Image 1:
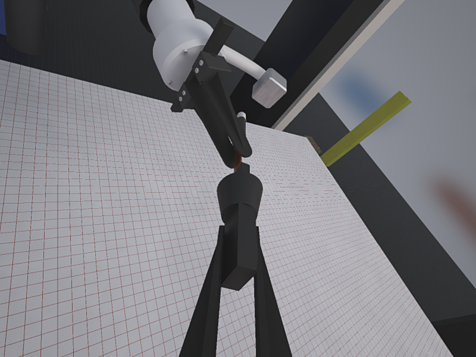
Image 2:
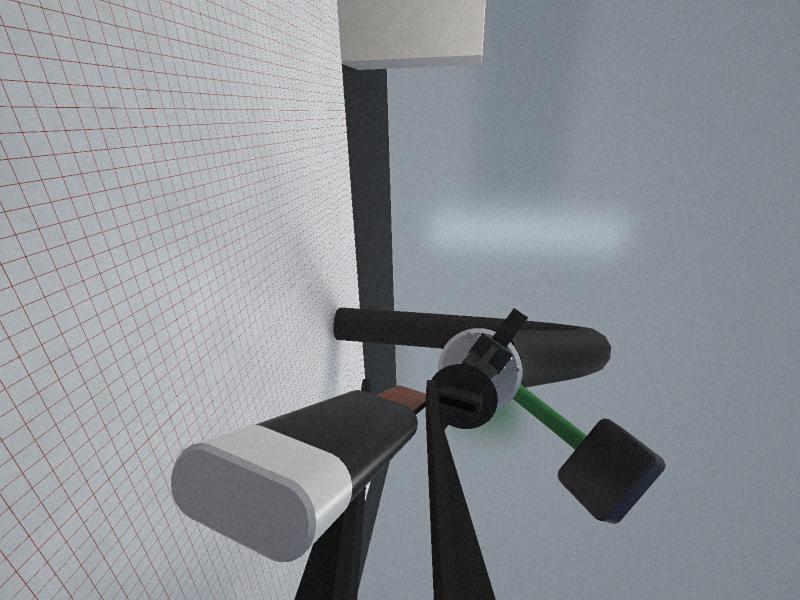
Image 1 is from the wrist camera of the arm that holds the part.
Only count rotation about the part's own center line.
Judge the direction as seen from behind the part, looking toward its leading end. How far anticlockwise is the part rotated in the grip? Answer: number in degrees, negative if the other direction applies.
-23
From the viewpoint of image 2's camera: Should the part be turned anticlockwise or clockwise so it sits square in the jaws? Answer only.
Clockwise
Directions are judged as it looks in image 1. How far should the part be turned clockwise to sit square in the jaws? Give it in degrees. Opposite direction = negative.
-23
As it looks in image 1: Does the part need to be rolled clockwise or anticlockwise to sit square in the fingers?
Anticlockwise
